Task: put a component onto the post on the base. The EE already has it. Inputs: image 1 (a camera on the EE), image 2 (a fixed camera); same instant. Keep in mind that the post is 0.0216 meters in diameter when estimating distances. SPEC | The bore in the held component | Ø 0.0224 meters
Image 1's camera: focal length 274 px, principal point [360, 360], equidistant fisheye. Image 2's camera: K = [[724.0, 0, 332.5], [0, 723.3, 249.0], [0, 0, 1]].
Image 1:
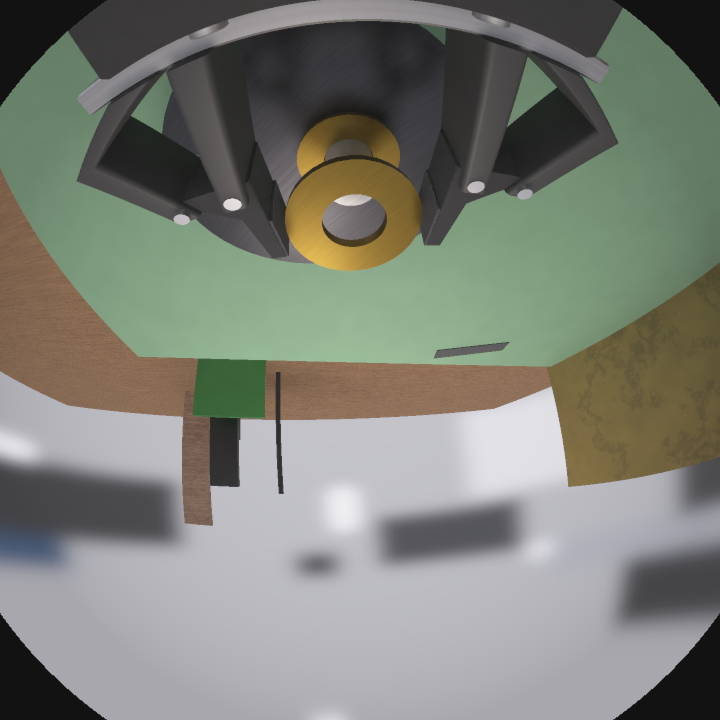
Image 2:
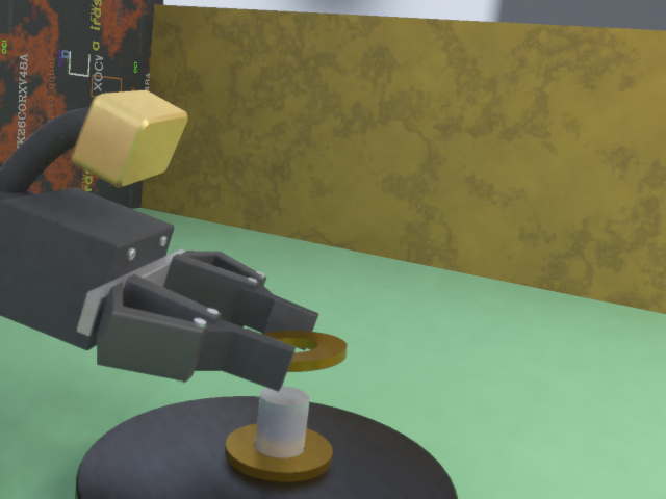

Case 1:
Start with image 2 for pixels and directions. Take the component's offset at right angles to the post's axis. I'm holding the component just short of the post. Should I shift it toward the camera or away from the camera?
I should shift it away from the camera.
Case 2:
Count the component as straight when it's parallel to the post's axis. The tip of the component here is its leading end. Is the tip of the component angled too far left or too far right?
Too far right
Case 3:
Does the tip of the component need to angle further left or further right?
Further left
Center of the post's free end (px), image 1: [352, 185]
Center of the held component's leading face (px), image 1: [353, 215]
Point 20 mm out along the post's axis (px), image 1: [355, 214]
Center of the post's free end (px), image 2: [284, 395]
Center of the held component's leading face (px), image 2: [291, 355]
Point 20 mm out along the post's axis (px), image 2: [289, 351]
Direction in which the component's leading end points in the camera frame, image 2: [-0.01, 0.99, 0.15]
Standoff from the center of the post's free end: 19 mm
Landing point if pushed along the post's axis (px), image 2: [287, 396]
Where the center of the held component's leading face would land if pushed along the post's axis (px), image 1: [350, 187]
